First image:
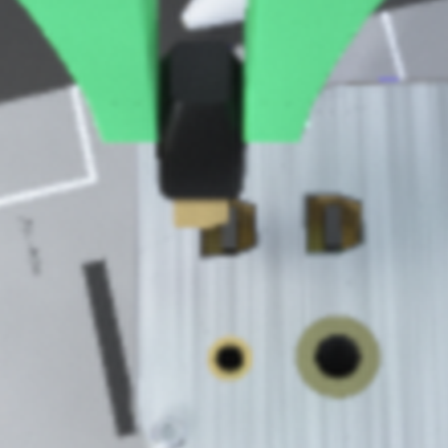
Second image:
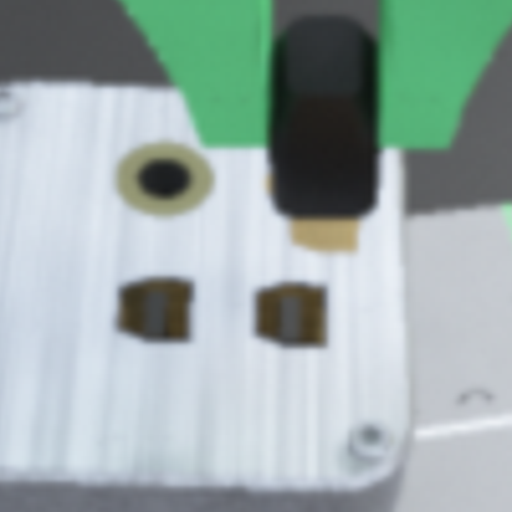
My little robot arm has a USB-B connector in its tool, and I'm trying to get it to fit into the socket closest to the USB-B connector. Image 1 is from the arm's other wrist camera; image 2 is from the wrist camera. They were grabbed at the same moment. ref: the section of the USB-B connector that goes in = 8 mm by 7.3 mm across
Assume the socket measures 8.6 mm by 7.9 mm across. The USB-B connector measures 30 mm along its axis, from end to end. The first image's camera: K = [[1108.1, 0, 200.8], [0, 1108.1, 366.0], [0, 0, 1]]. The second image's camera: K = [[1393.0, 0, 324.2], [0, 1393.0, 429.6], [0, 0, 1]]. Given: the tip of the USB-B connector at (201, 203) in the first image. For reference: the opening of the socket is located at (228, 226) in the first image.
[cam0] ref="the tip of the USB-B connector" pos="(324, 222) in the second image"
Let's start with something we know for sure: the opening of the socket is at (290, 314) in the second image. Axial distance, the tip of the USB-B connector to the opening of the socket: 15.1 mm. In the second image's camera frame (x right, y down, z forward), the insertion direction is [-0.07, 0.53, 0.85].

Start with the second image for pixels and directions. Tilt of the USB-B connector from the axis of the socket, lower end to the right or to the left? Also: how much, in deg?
Right, 3°
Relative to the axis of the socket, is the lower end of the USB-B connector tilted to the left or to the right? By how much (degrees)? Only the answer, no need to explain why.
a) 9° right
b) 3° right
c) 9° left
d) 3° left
b
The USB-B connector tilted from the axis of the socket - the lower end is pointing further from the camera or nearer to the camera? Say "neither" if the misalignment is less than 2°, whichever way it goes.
Further
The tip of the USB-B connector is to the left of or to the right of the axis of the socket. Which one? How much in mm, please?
Right, 2.8 mm
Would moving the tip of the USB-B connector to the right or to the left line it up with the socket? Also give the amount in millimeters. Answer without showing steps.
Left, 2.8 mm
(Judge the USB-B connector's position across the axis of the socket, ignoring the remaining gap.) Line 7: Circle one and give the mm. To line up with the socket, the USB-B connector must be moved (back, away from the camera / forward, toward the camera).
Forward, toward the camera, 1.6 mm
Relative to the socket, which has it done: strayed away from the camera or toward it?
away
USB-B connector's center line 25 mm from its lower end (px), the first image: (201, 95)
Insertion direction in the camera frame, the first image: [0.07, 0.18, 0.98]
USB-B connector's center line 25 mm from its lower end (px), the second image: (324, 85)
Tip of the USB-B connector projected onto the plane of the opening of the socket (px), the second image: (315, 305)
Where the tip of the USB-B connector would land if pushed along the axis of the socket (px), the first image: (208, 236)
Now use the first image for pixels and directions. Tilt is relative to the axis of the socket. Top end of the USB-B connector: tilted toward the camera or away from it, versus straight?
Away
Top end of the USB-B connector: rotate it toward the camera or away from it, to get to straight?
Toward
